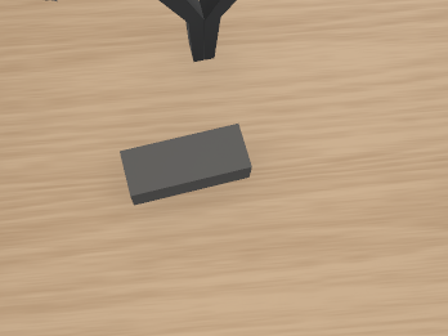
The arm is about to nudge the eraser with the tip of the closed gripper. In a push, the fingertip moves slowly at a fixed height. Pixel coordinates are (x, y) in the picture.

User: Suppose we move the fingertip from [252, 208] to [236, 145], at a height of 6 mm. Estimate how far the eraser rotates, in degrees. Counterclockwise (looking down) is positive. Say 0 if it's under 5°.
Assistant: 31
